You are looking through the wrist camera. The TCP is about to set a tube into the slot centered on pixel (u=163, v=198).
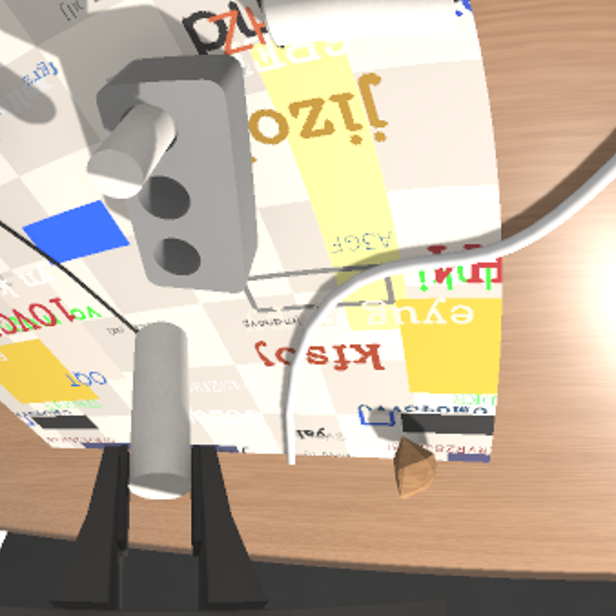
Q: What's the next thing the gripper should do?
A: Swing the tube's rear end 15° left and 8° to the far side, pivoting on its tip. Shift the tube 18 mm left and 15 mm to the near side. Then slide it straight in.

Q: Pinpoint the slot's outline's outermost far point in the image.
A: [156, 216]

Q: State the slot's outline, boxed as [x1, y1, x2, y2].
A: [138, 176, 190, 219]

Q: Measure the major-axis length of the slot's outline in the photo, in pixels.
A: 54

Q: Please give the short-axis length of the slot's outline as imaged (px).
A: 41

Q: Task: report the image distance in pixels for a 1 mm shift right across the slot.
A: 3.0

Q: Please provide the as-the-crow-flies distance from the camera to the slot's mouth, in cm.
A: 17.7 cm

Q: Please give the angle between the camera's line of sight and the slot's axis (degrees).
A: 39

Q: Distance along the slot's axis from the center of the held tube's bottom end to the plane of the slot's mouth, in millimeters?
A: 43 mm

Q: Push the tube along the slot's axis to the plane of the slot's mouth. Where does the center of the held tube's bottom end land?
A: [198, 250]
